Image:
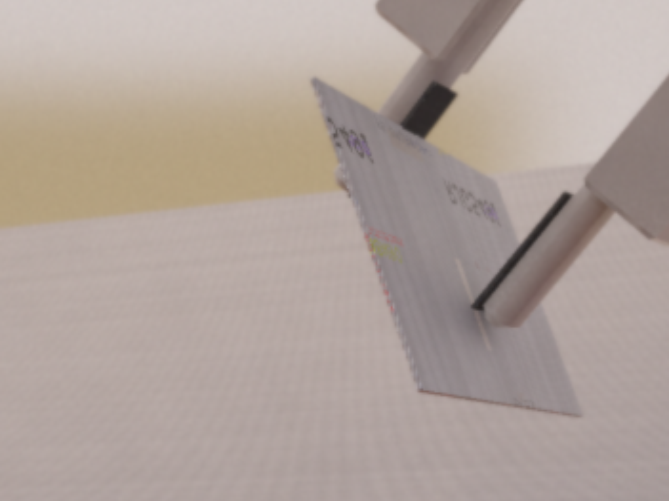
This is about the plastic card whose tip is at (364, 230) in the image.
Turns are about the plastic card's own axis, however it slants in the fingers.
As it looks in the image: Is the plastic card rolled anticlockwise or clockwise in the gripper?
Clockwise
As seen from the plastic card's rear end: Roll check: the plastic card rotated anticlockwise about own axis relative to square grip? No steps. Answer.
Yes
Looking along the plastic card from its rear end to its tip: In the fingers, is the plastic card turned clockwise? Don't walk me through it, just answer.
No
